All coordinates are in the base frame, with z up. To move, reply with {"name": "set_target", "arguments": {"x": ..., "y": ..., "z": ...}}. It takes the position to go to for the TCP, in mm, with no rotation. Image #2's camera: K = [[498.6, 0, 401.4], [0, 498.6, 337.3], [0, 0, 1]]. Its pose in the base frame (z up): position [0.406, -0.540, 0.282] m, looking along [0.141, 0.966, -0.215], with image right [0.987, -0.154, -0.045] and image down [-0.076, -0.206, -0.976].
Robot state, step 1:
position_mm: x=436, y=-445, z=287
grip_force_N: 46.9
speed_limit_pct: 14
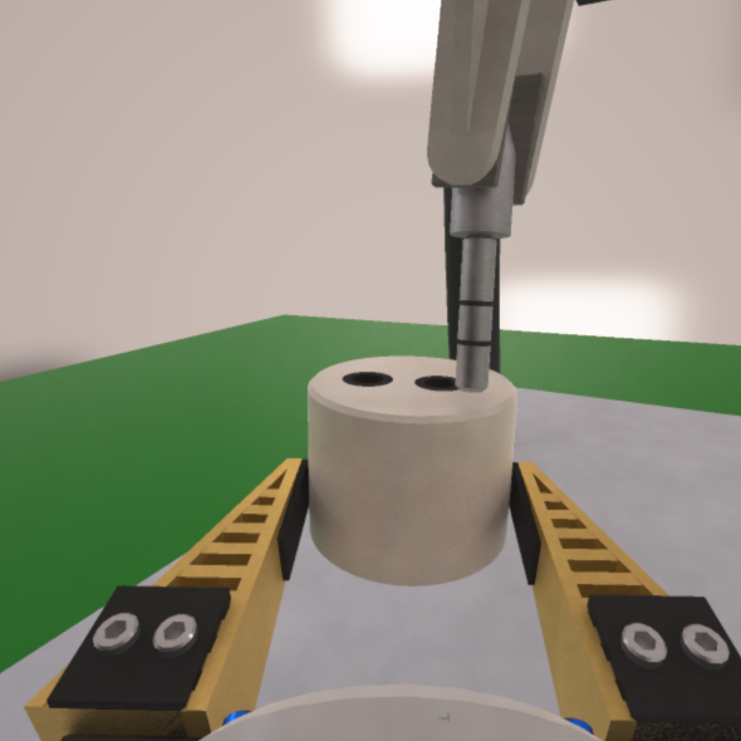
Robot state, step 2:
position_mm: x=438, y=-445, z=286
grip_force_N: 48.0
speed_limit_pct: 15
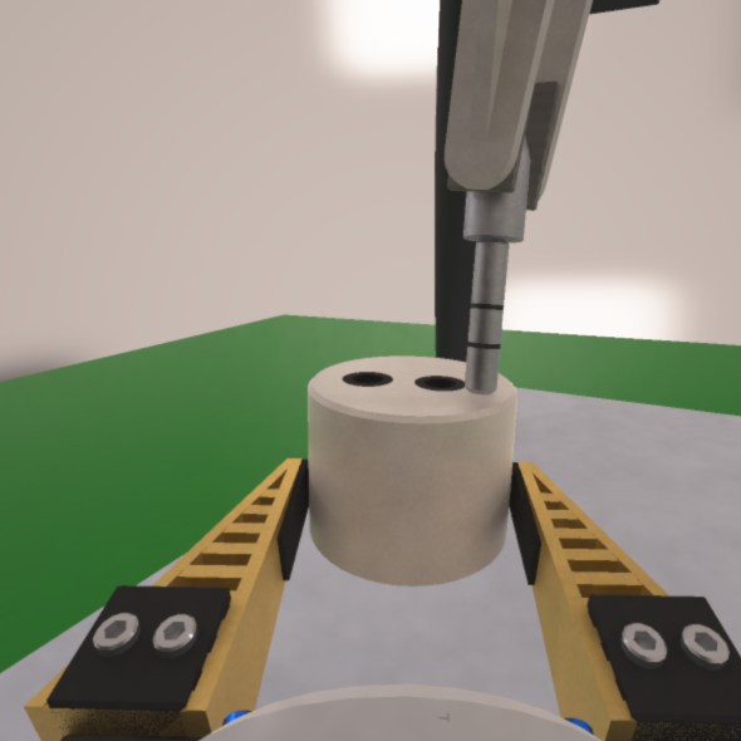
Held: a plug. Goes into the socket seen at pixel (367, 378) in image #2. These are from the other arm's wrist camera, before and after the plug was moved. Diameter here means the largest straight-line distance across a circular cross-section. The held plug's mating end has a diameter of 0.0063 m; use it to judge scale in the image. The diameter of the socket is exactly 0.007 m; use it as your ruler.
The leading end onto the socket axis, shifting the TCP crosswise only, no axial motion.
{"name": "set_target", "arguments": {"x": 417, "y": -428, "z": 288}}
